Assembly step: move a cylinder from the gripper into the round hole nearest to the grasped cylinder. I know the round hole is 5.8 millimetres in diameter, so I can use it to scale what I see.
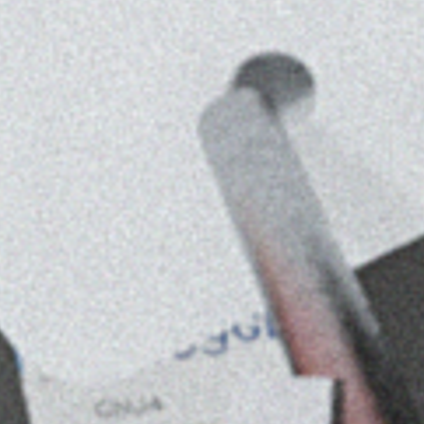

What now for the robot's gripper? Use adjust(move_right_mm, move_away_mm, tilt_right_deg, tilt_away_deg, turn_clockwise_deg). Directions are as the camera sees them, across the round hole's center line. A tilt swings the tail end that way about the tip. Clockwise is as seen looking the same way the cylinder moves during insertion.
adjust(2.1, -1.5, -21, -9, 0)
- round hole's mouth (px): [274, 93]
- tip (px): [237, 123]
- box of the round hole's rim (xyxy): [231, 54, 317, 131]
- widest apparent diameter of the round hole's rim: 86 px
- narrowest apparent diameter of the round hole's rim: 76 px
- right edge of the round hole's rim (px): [316, 100]
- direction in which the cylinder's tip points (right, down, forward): [-0.38, -0.56, 0.74]
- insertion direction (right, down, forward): [-0.06, -0.39, 0.92]
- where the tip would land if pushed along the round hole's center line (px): [240, 107]
